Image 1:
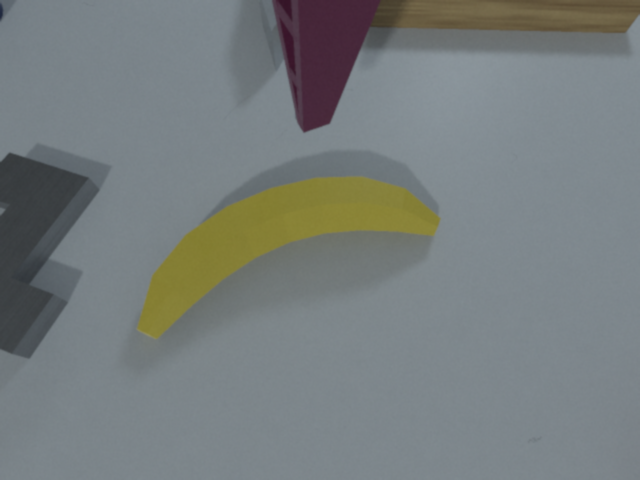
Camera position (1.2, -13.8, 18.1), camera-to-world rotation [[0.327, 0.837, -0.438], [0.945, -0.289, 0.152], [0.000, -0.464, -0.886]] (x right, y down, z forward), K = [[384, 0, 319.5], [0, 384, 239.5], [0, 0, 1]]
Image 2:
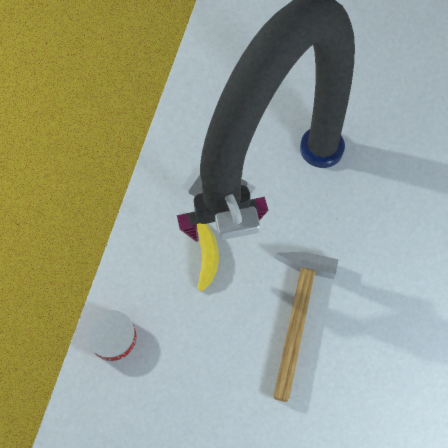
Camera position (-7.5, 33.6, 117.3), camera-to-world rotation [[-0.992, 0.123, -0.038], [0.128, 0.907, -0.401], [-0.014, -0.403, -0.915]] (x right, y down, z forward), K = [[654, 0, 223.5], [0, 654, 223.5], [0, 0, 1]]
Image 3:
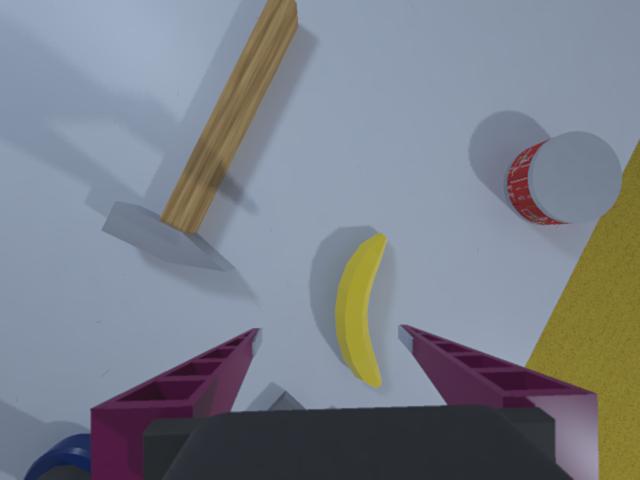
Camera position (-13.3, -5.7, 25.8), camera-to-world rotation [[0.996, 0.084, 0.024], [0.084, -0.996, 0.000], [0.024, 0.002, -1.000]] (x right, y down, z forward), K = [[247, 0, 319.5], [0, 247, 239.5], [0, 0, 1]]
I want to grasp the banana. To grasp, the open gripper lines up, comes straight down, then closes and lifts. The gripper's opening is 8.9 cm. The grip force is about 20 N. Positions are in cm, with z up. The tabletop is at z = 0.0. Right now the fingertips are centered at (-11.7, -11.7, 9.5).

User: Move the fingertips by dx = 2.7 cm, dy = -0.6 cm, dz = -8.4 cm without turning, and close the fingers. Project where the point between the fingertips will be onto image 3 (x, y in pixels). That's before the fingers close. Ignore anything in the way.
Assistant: (351, 308)

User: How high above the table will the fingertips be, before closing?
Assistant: 1.1 cm

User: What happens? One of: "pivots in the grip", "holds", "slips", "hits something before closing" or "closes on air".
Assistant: holds

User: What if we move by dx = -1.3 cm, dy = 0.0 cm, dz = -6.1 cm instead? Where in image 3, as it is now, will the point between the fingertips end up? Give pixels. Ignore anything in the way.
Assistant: (311, 306)

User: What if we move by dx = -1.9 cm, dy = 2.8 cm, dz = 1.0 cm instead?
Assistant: (304, 290)

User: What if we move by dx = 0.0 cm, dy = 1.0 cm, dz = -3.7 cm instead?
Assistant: (328, 303)

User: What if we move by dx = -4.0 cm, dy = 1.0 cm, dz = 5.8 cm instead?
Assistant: (246, 352)

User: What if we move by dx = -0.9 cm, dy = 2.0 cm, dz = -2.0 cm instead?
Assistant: (319, 294)

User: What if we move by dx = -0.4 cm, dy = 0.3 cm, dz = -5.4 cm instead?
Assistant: (321, 305)

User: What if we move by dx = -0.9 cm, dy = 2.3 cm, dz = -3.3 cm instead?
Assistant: (318, 287)

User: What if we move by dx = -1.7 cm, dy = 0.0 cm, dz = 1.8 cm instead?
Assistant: (303, 342)
